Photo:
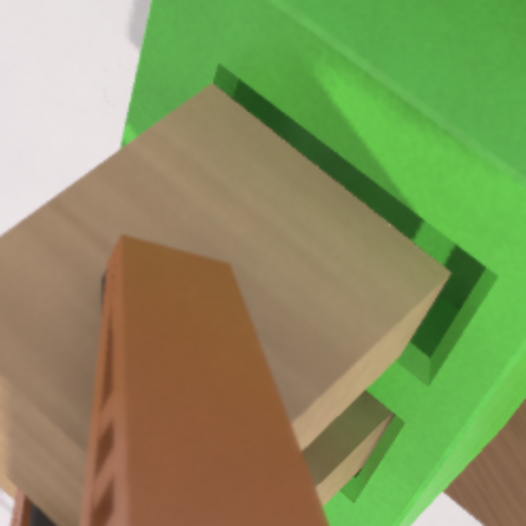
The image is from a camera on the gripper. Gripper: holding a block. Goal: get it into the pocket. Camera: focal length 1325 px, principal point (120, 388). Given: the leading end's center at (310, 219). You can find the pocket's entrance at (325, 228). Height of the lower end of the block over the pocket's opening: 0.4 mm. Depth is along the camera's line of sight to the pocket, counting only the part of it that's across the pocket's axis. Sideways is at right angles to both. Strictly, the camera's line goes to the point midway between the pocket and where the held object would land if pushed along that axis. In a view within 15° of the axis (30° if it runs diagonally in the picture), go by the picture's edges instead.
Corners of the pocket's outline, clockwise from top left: (227, 85), (476, 276), (420, 367), (197, 188)
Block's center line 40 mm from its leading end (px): (71, 420)
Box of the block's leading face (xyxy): [190, 87, 448, 348]
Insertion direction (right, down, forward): [0.68, -0.56, 0.48]
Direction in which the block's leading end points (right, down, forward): [0.68, -0.57, 0.46]
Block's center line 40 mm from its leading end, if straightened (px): (71, 415)
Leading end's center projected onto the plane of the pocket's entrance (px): (312, 218)
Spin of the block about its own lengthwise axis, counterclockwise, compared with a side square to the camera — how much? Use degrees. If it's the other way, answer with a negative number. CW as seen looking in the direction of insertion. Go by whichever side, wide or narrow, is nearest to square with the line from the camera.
+17
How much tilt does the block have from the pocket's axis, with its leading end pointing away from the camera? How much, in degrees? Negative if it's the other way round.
-1
